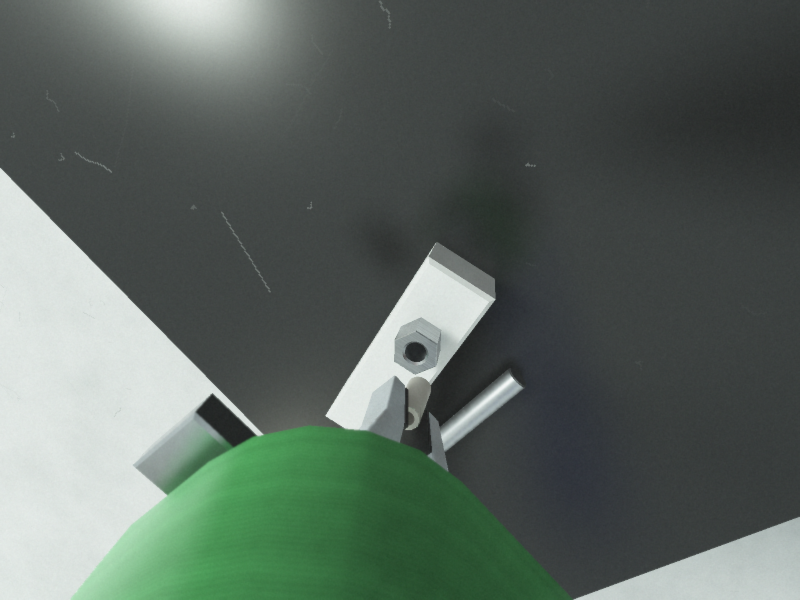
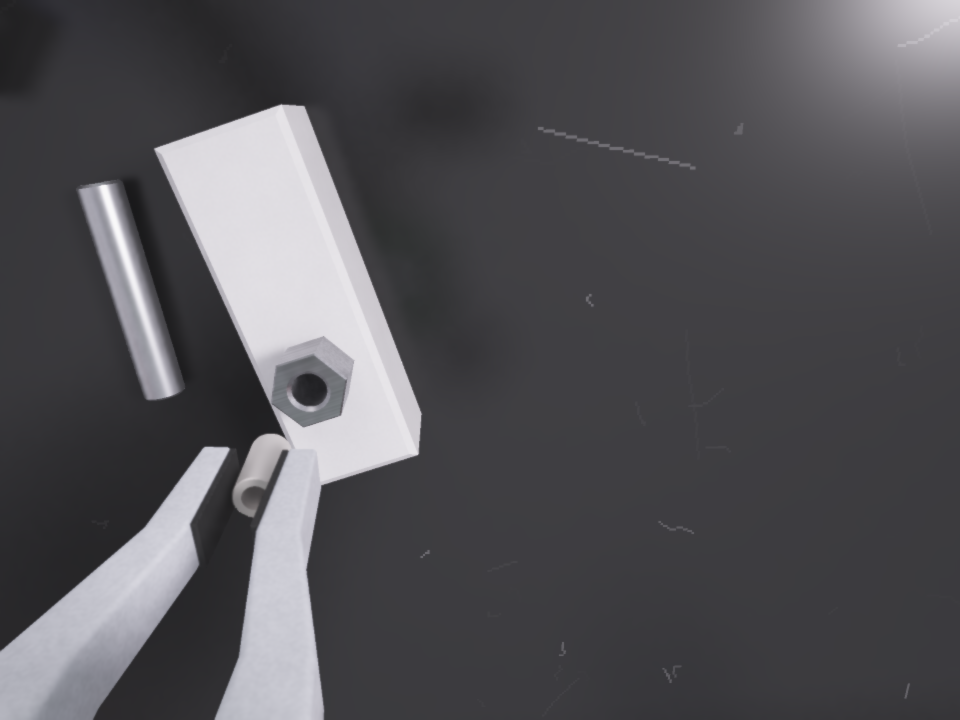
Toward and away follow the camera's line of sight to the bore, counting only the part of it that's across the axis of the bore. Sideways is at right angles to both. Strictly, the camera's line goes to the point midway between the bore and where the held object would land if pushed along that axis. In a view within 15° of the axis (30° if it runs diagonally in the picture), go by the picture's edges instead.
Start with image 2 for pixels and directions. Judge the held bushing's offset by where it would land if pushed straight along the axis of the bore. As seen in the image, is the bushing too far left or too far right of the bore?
Too far left

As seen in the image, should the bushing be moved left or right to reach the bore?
Right

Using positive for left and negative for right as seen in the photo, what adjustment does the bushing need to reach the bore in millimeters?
-1 mm

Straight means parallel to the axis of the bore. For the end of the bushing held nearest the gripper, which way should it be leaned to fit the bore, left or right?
left

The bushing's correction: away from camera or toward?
Toward the camera.
